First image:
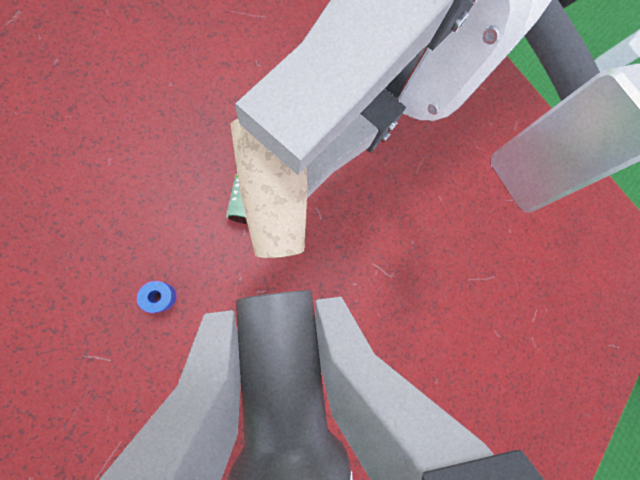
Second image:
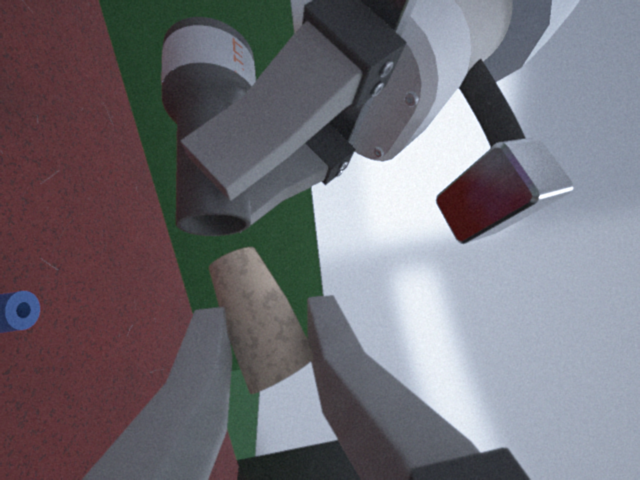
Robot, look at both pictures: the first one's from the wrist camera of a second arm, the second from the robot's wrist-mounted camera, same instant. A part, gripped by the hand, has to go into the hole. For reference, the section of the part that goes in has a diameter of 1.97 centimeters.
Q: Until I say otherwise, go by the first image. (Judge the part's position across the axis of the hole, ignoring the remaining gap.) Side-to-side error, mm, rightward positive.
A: 3 mm

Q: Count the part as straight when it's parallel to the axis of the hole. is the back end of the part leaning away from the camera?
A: no

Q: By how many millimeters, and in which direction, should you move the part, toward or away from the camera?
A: 5 mm away from the camera

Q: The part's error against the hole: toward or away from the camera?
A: Toward
